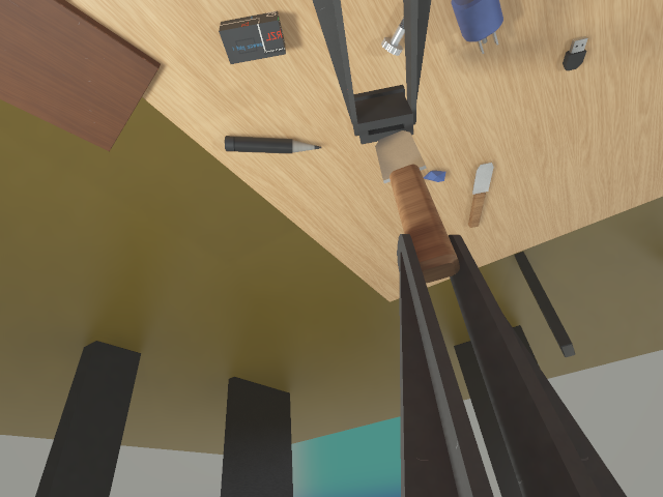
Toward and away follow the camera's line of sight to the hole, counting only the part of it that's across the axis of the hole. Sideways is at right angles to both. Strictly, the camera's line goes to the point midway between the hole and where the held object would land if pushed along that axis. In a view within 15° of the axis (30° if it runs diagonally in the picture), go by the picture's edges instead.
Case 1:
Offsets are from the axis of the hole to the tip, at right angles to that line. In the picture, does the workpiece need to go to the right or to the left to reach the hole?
It needs to go to the left.
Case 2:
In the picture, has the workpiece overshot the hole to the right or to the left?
It has overshot to the right.
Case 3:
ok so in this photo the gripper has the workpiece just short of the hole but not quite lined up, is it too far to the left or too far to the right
too far to the right
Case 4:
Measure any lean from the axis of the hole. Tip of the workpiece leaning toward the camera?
No
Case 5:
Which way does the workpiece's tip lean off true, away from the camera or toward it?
Away
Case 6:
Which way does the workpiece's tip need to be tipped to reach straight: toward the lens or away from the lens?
Toward the lens, by 8°.
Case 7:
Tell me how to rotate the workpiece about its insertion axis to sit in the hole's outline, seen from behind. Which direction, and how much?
Clockwise, 12 degrees
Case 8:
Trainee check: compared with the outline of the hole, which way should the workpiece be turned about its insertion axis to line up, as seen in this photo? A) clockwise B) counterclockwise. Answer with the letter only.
A
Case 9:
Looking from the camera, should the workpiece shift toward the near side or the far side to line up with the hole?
Far side
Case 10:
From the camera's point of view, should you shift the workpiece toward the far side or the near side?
The far side
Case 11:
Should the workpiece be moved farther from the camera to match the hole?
Yes
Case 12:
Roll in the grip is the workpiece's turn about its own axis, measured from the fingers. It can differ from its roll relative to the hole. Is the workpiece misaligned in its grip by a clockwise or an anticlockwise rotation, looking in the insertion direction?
Anticlockwise
